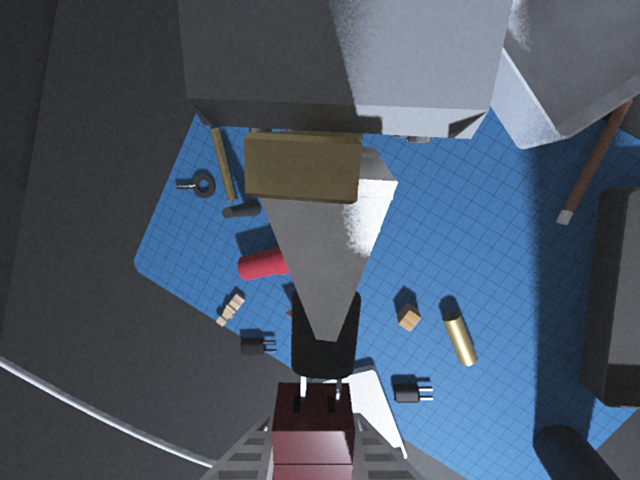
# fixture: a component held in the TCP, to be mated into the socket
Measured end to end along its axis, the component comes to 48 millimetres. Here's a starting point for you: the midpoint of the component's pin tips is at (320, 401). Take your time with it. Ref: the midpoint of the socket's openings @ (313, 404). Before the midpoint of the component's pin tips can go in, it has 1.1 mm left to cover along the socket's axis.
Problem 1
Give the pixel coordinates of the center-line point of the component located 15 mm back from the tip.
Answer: (322, 370)

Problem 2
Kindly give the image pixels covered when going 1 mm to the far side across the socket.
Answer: 2.3

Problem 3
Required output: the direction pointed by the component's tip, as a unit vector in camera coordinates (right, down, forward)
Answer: [-0.05, 0.94, 0.35]

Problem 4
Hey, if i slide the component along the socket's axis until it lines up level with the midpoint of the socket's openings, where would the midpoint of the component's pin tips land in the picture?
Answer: (320, 404)

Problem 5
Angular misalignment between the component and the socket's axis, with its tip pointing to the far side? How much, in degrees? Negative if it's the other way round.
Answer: -1

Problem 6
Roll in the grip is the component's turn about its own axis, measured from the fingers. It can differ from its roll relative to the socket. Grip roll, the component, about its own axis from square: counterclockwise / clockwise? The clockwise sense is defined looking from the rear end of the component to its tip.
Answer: Counterclockwise

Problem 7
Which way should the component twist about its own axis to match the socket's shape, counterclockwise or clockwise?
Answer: Counterclockwise

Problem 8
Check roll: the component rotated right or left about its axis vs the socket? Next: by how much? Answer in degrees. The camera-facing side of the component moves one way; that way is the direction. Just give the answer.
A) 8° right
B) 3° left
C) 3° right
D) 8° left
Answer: B

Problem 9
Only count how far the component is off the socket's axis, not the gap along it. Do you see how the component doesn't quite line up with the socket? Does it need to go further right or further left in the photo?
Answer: It needs to go further left.

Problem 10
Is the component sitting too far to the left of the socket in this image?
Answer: No

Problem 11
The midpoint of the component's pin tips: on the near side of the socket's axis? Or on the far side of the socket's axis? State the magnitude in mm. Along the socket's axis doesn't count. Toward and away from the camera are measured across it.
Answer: 0.1 mm to the far side

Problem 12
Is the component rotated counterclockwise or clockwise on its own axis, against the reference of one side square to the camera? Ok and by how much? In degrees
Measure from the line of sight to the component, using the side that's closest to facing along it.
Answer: 1° counterclockwise
